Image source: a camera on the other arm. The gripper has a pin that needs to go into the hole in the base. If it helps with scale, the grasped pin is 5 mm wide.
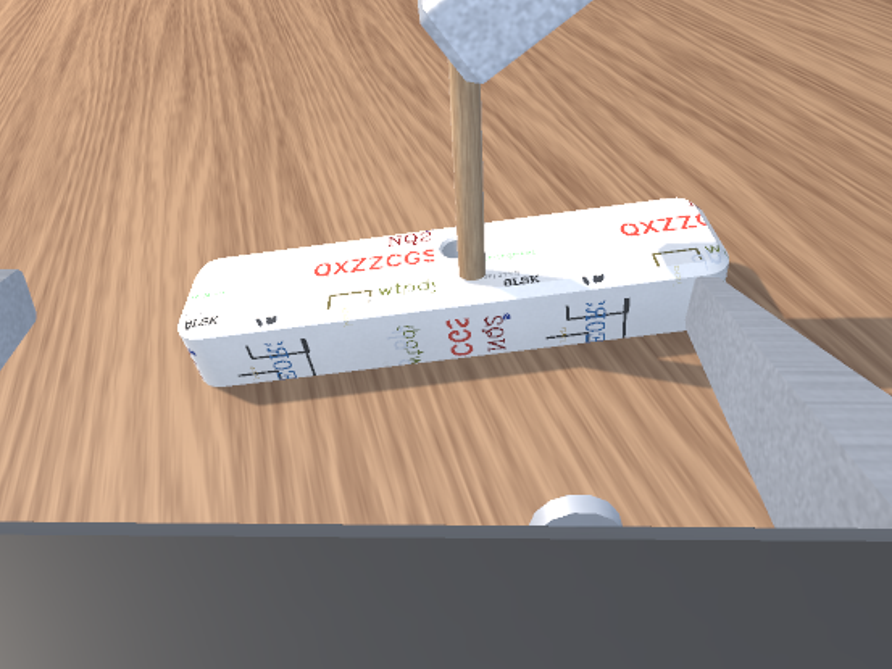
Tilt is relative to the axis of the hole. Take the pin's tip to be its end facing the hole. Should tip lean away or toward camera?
away
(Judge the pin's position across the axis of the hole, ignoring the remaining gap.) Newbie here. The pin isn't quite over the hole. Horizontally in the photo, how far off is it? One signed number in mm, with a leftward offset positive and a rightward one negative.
-2.0 mm
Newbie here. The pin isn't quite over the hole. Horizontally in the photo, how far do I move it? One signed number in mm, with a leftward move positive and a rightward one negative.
+2.0 mm
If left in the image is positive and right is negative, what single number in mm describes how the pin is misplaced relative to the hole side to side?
-2.0 mm
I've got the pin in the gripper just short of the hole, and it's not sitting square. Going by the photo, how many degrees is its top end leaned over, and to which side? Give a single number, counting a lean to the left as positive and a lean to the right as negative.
-5°
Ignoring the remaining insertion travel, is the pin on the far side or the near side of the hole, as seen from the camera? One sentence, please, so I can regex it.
It is on the near side.
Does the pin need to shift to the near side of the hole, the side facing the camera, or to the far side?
far
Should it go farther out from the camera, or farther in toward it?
Farther out from the camera, 9.7 mm.
